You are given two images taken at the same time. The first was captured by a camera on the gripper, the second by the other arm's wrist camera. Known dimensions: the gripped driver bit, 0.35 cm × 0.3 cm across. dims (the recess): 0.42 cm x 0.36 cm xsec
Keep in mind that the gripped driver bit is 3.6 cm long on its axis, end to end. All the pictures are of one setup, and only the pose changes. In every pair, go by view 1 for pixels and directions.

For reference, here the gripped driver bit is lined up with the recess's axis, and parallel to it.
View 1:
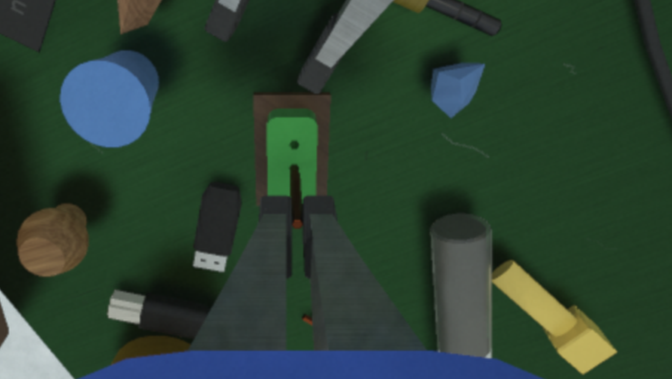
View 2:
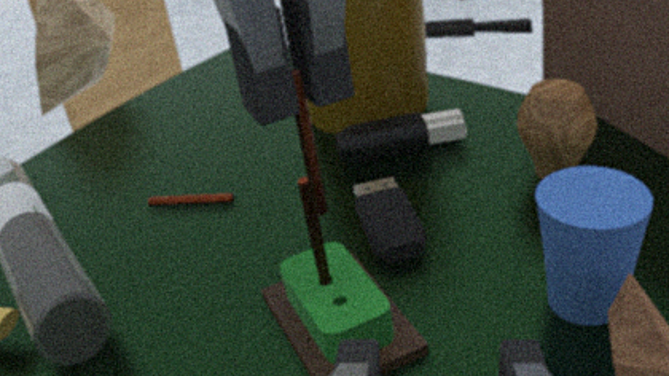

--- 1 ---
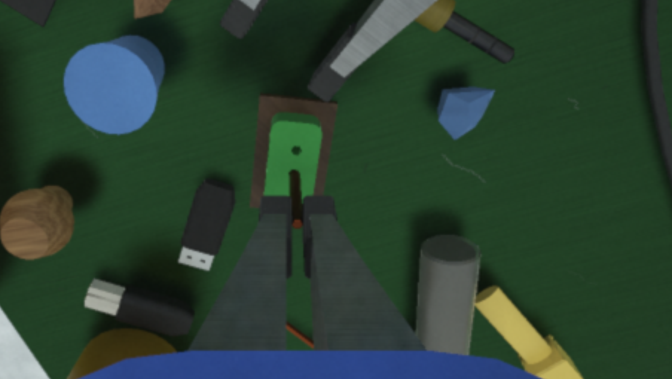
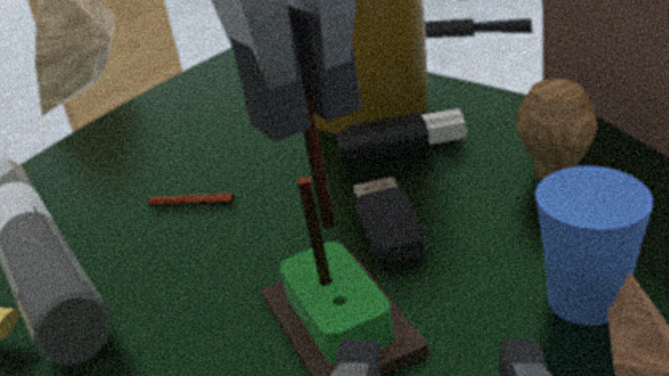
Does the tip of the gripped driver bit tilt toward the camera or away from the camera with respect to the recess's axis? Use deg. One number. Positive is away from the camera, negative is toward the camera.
0
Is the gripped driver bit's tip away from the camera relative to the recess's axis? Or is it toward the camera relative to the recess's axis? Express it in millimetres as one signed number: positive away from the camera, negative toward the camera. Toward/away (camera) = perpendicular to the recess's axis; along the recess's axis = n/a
-0.9
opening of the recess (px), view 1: (296, 150)

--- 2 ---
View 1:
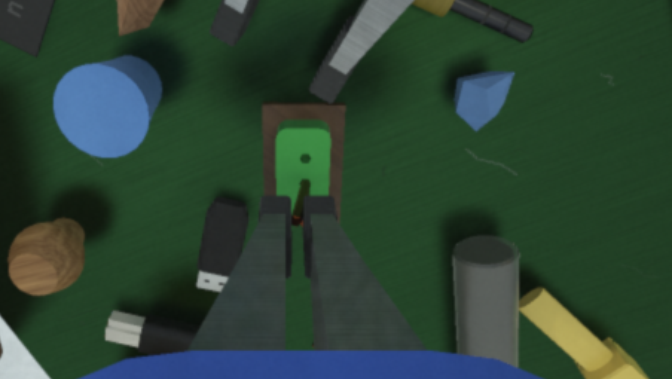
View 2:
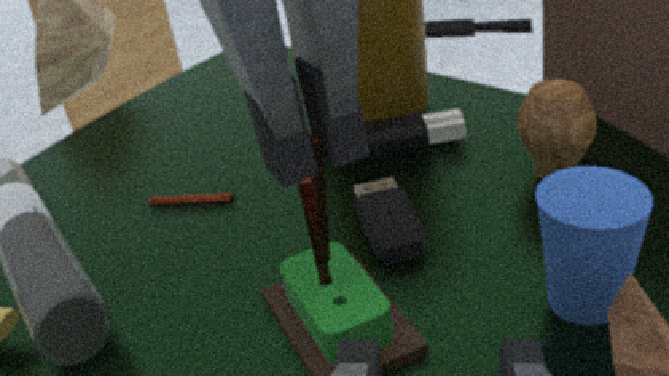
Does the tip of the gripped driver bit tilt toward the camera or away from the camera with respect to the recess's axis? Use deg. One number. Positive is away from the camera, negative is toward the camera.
5
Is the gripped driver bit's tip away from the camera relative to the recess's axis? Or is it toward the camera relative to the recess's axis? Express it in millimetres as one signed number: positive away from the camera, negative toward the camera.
5.2
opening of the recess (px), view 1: (305, 158)
